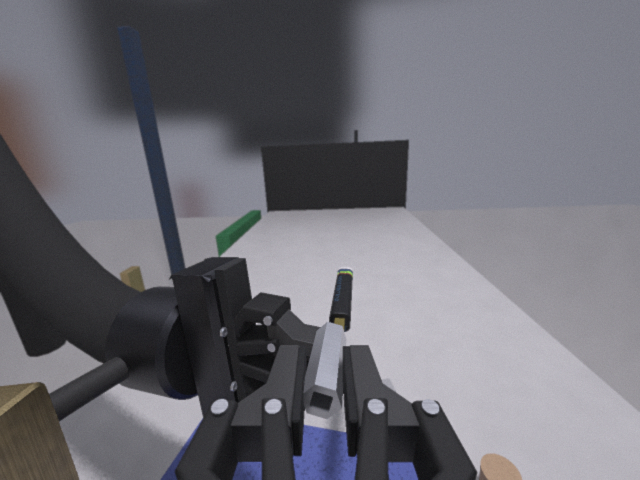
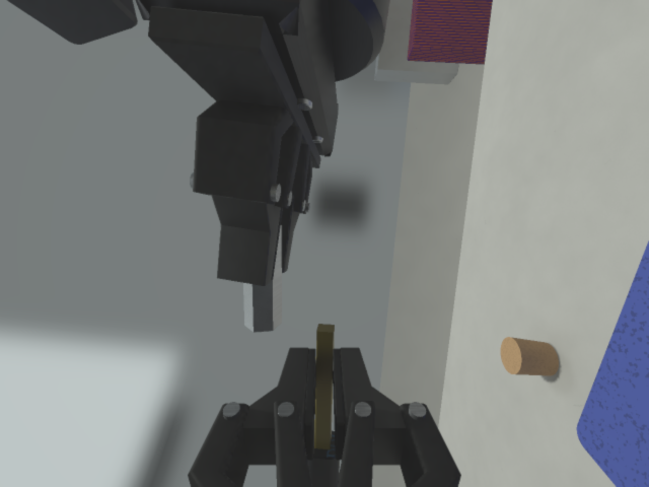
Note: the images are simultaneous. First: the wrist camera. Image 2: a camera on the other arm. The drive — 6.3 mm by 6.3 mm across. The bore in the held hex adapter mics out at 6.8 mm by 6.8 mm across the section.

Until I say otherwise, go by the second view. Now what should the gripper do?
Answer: Twist the held hex adapter 13° counterclockwise, as seen from its rear end. Move the held hex adapter 24 mm right and 4 mm closer to the camera. Then slide it straight on.
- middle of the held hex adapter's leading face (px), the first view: (331,334)
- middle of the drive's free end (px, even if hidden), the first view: (333,379)
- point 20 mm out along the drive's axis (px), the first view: (329,414)
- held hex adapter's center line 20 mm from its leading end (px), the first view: (326,364)
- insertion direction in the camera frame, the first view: [0.13, -0.25, 0.96]
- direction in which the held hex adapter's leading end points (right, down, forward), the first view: [0.13, -0.25, 0.96]
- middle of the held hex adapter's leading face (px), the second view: (263,324)
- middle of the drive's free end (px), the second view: (325,327)
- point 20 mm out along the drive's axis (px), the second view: (326,276)
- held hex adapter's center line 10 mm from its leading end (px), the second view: (263,299)
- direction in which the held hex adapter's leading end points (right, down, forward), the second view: [-0.02, 0.98, 0.18]
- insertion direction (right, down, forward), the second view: [-0.02, 0.98, 0.18]
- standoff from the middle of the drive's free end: 0 mm
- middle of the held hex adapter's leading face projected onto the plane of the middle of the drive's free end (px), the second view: (263,325)
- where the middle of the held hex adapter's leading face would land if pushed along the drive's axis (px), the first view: (331,334)

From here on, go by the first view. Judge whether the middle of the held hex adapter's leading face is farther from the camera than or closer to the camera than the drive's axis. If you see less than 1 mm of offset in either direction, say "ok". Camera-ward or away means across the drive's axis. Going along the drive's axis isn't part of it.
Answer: closer

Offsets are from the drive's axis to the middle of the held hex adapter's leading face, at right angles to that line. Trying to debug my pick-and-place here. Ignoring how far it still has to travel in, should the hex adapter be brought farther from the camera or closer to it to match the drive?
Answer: Farther
